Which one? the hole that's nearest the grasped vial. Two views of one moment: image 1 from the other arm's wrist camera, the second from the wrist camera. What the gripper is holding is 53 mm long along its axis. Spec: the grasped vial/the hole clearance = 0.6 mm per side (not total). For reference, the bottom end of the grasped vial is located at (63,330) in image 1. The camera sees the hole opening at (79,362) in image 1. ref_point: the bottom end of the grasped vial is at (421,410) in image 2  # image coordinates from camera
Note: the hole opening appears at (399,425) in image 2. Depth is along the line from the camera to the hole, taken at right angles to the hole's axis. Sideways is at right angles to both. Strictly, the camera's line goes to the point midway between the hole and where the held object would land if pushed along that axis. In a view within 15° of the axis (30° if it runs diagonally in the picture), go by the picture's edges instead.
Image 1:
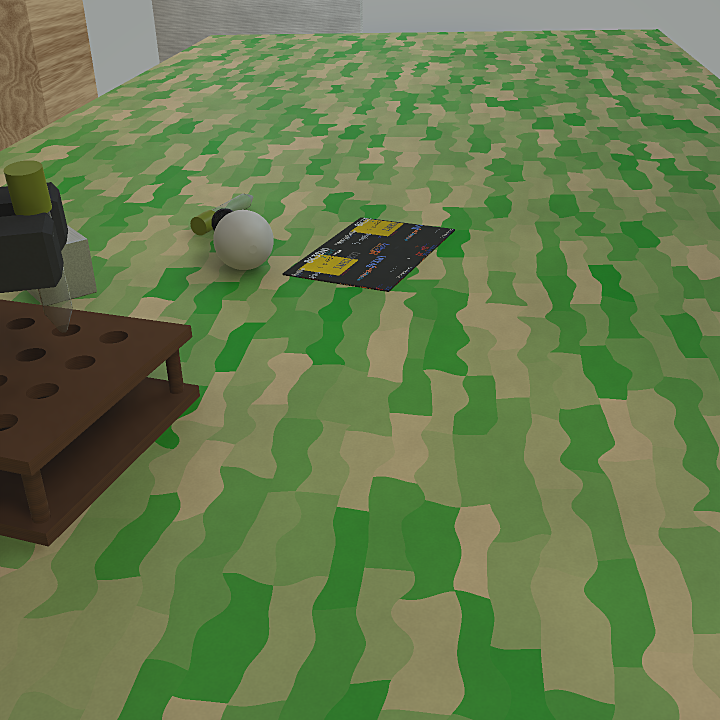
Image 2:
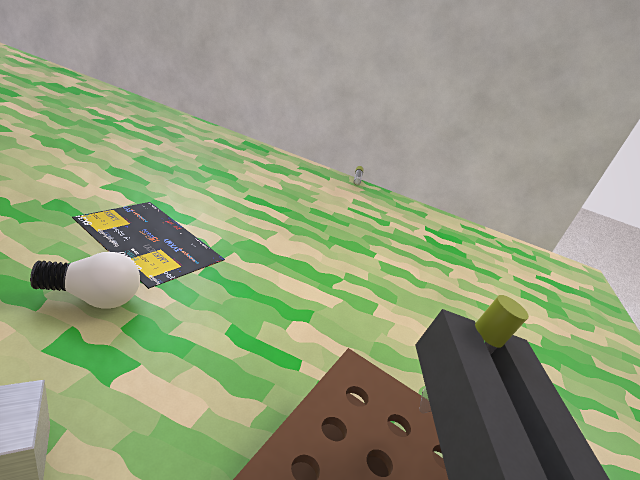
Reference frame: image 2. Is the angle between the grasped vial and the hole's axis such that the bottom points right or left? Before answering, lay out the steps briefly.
Bottom at (421,410)
50 mm back along its center line: (506,314)
If it were straight, that would be at (485,306)
The difference has a component of 22.5 px right
At about 3.66 px/mm, that's 22.5 / 3.66 = 6.1 mm
Its top leans asin(6.1 / 50) = 7° that way, so its bottom points left
=> left
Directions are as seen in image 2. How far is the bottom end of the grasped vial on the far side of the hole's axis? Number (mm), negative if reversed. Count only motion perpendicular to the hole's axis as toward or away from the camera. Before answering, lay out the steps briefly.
Image 2: bottom at (421,410), hole at (399,425)
Image 1: bottom at (63,330), hole at (79,362)
Let g be the gap along the axis, d the offset away from image 2's camera, and s the offset to the right in image 2
s ≈ 4.2 mm
In image 2 it looks 8.8 mm out along the axis: 0.68 g + 0.73 d - 0.01 s = 8.8
In image 1 it looks 10.4 mm out along the axis: 0.9 g - 0.3 d - 0.32 s = 10.4
Solving: g = 13.0 mm, d = 0.0 mm
=> 0.0
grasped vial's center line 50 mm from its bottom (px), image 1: (25,178)
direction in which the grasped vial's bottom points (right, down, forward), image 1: [0.01, 0.81, 0.58]
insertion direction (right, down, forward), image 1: [0.03, 0.88, 0.47]
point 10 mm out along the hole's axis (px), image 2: (408,408)
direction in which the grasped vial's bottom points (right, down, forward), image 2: [-0.39, 0.79, 0.47]
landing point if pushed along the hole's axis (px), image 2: (408,432)
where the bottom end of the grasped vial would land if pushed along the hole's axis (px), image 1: (71,368)
